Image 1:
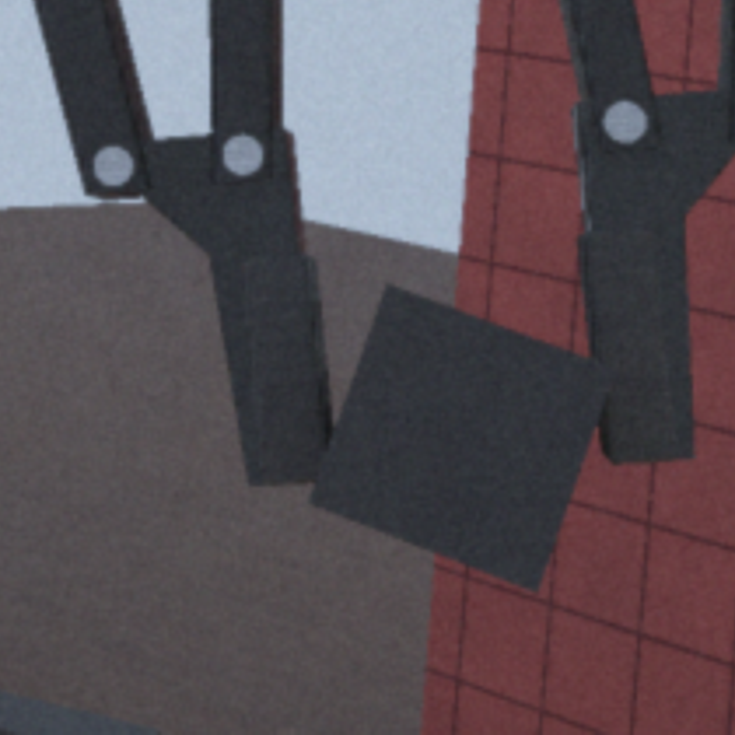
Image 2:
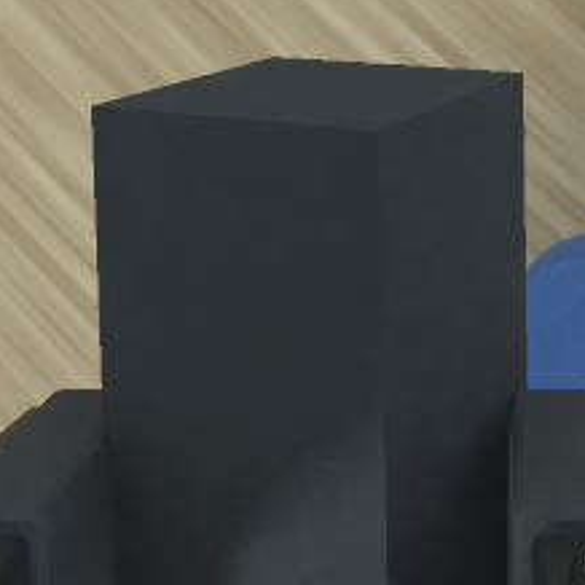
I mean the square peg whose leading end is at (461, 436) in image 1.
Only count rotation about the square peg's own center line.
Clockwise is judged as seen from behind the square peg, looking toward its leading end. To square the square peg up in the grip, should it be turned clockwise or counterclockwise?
clockwise
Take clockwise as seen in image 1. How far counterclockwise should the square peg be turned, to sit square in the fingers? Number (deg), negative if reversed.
25
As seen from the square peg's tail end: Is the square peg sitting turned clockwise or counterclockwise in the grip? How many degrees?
25° counterclockwise
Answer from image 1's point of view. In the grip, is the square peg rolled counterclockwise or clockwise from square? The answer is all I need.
clockwise
